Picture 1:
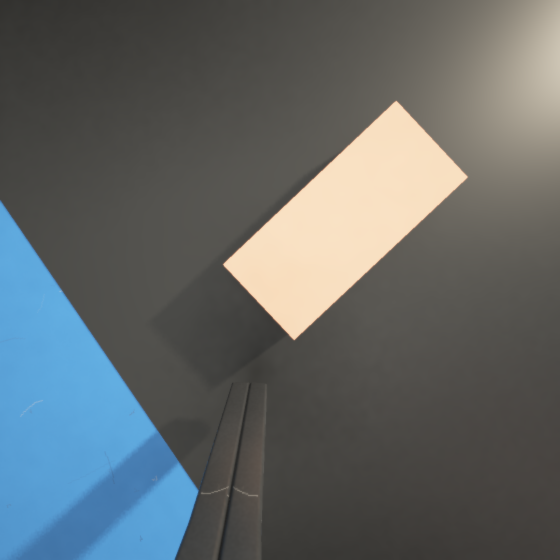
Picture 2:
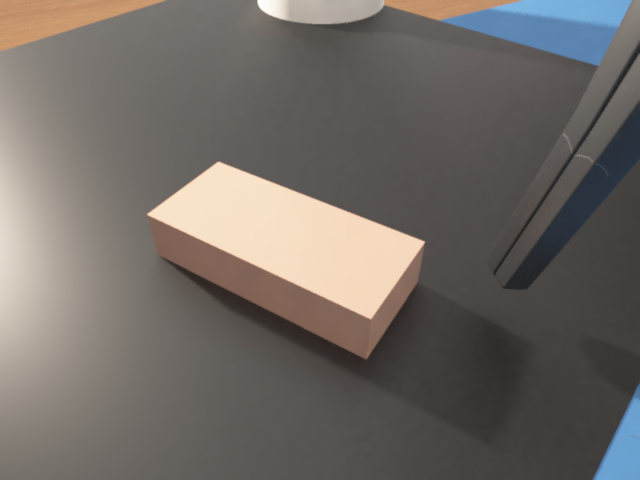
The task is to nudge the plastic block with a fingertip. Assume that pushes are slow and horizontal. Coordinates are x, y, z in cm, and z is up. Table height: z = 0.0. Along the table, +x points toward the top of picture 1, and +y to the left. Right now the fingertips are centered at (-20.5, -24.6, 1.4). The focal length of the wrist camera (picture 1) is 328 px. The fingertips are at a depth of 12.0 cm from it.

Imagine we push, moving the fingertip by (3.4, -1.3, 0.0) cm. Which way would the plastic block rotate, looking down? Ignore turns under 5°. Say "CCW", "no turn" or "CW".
no turn
